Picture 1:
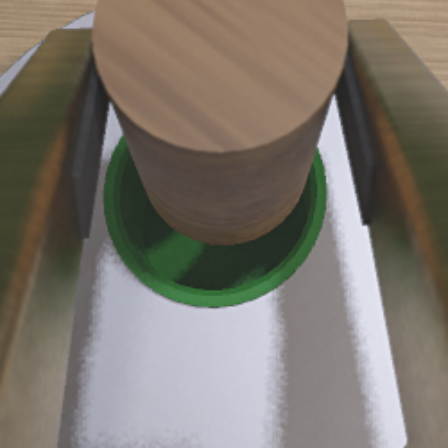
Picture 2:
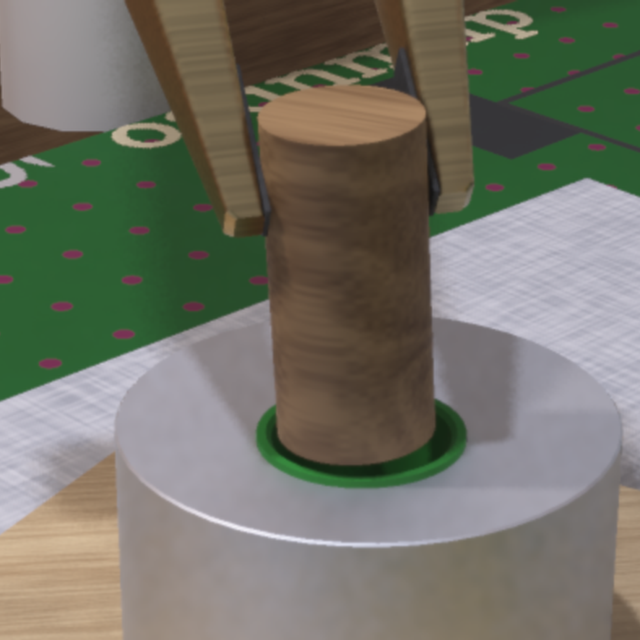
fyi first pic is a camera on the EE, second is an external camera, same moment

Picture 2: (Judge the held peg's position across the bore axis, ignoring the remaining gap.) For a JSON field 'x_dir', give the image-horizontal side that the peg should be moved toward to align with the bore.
right
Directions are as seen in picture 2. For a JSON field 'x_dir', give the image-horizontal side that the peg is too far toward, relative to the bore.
left
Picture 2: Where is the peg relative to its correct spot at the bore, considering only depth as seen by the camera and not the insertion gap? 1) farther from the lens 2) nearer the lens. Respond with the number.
2
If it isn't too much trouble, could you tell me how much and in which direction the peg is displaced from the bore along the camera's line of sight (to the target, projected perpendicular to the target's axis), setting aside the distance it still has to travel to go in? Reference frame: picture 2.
4.7 mm toward the camera
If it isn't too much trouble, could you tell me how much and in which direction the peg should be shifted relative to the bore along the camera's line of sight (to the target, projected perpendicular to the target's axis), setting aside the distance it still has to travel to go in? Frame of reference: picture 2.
4.7 mm away from the camera
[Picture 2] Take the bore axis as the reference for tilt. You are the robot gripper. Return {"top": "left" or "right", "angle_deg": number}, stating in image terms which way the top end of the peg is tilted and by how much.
{"top": "left", "angle_deg": 3}
